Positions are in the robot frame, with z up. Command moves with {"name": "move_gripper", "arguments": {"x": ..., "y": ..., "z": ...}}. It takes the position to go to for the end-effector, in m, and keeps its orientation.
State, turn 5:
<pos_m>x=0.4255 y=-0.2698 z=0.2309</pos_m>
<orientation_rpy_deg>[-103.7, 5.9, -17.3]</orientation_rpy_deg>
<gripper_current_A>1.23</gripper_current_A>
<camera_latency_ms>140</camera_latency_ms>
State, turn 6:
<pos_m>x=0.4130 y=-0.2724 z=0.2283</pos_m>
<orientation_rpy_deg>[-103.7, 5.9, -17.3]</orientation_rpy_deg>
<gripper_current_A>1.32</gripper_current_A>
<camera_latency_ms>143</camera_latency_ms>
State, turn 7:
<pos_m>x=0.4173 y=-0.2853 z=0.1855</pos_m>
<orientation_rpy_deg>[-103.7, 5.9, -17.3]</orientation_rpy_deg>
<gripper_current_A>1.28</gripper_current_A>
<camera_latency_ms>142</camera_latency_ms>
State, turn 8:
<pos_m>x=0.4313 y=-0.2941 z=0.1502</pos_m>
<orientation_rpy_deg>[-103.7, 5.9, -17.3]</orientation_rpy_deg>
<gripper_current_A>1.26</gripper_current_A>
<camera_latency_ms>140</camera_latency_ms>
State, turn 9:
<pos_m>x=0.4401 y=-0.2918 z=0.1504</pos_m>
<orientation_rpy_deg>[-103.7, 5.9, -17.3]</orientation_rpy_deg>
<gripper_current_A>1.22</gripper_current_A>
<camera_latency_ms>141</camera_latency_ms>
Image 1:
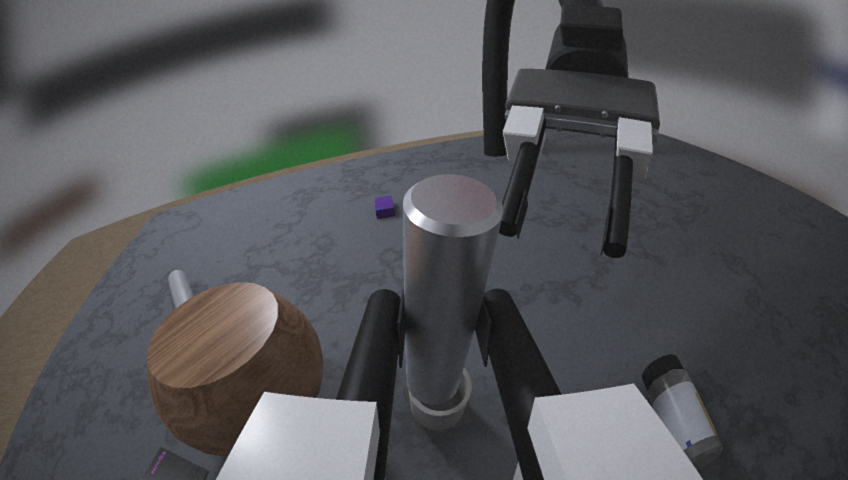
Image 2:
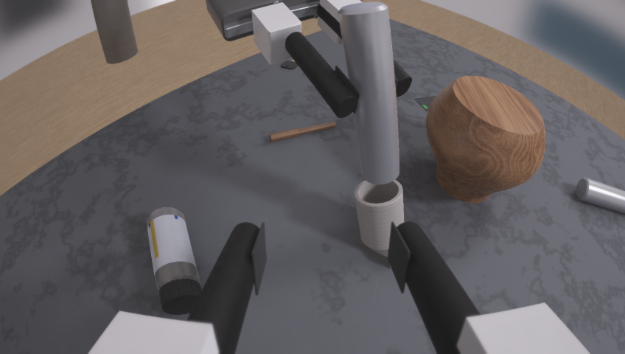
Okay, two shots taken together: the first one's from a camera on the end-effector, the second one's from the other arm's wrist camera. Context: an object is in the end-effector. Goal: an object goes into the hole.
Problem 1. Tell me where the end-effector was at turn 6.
x=0.4130 y=-0.2724 z=0.2283
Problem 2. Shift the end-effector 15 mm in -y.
{"name": "move_gripper", "arguments": {"x": 0.4401, "y": -0.3068, "z": 0.1504}}
